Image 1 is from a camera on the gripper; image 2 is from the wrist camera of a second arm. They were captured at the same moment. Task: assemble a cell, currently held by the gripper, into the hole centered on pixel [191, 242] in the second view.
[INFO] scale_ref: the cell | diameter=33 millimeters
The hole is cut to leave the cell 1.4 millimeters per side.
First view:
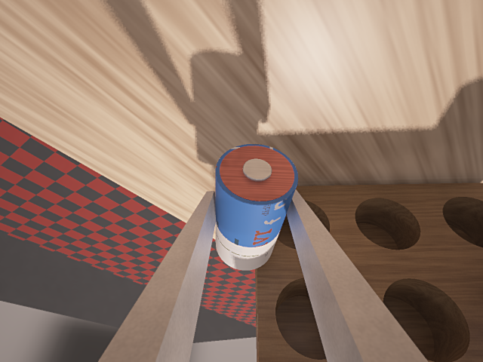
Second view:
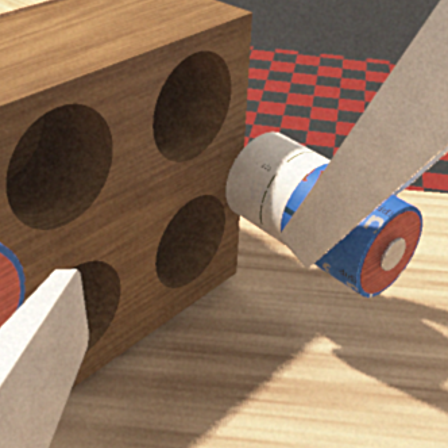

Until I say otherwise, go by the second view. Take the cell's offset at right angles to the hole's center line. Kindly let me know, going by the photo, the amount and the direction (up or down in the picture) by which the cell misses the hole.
Up, 32.4 mm

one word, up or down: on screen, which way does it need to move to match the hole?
down

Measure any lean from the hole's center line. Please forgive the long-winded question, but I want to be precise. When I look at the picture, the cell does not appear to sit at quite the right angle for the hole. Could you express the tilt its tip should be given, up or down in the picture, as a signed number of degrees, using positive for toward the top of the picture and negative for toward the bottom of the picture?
-5°

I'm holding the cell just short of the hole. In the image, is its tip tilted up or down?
Up

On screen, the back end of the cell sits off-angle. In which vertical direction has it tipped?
Down

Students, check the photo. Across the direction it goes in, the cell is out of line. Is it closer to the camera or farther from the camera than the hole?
Farther

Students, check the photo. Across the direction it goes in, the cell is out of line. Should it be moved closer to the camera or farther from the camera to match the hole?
Closer

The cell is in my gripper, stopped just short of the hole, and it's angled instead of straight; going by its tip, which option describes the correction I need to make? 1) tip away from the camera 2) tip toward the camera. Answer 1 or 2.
2

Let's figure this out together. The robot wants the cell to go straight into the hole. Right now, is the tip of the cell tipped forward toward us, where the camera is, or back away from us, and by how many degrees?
Back away from us, 5 degrees.
